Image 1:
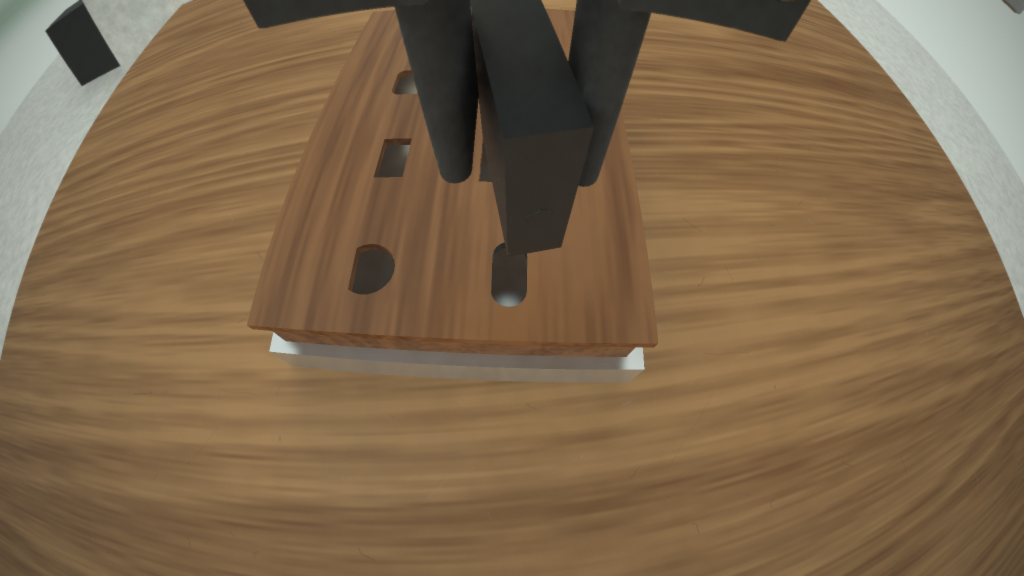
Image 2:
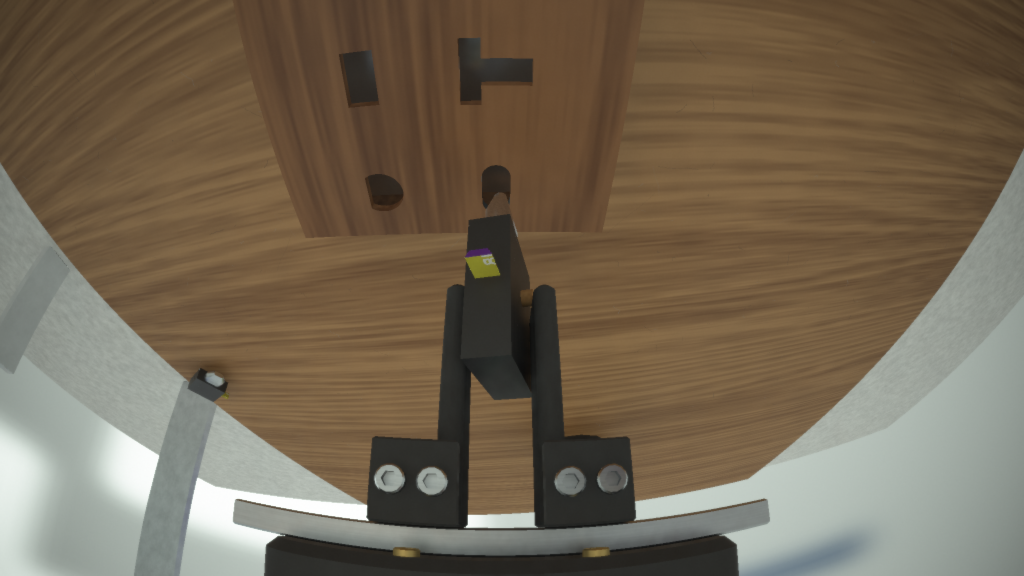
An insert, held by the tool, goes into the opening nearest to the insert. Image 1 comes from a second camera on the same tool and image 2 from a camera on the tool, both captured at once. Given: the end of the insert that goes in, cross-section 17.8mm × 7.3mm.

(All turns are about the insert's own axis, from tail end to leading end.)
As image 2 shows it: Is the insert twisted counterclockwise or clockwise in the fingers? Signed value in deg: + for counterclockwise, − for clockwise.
13
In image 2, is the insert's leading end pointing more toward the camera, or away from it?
Away
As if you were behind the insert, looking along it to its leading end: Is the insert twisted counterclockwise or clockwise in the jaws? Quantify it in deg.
13° counterclockwise
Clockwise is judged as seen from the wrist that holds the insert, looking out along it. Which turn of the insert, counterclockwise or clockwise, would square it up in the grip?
Clockwise
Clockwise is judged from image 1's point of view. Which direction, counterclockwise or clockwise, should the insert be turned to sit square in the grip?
Clockwise
